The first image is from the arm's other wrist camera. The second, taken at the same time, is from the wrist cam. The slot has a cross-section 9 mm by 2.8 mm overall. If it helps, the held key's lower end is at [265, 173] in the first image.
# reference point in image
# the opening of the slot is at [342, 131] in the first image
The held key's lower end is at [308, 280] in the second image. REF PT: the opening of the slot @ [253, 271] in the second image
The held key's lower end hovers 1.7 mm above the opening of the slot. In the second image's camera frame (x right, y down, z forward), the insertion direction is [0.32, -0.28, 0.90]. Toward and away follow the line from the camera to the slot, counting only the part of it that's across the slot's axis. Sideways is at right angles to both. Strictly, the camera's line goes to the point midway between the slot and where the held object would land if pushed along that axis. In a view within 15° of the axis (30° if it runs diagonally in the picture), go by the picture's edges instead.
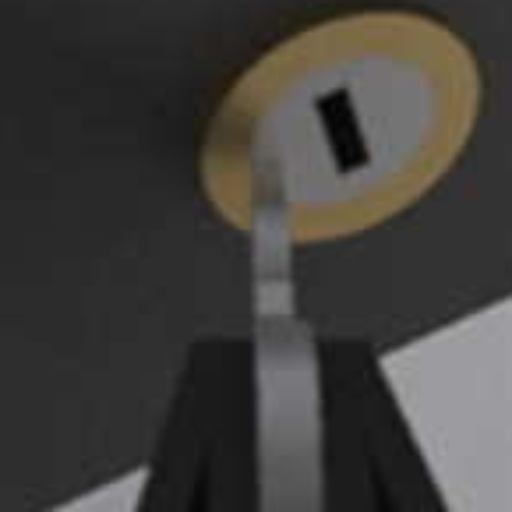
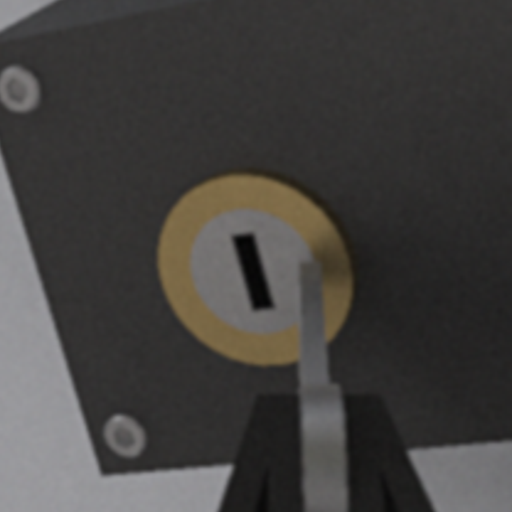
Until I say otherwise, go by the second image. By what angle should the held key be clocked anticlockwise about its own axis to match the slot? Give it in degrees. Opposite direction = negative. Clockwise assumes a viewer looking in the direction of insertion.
+17
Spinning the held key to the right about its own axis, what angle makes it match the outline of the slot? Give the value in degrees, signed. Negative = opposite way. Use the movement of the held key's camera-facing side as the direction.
-17
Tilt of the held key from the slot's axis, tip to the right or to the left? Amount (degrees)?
left, 18°
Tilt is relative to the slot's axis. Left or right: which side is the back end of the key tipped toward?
Right
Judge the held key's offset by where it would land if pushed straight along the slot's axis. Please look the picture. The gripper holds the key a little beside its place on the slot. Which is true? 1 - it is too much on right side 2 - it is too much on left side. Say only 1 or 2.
1
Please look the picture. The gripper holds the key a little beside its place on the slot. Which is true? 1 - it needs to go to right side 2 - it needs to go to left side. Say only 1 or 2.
2
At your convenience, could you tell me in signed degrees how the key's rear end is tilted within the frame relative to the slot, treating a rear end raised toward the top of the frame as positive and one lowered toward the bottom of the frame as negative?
-10°
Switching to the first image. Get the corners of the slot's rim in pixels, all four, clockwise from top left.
[312, 99], [346, 83], [372, 162], [339, 177]
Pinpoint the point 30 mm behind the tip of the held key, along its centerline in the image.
[279, 449]
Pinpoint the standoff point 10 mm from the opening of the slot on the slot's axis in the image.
[394, 221]
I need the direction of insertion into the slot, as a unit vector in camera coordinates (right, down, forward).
[-0.32, -0.56, 0.76]
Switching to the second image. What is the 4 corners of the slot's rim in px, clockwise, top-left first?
[230, 235], [254, 231], [275, 308], [252, 311]
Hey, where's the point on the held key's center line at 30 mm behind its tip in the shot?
[317, 472]
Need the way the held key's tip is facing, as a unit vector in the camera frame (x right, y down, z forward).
[0.00, -0.45, 0.89]
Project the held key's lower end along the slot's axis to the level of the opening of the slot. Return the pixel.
[313, 274]
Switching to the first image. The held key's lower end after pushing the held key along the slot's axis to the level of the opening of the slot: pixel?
[258, 158]
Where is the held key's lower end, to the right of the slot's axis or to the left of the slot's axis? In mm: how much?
left, 7 mm
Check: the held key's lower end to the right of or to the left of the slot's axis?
left
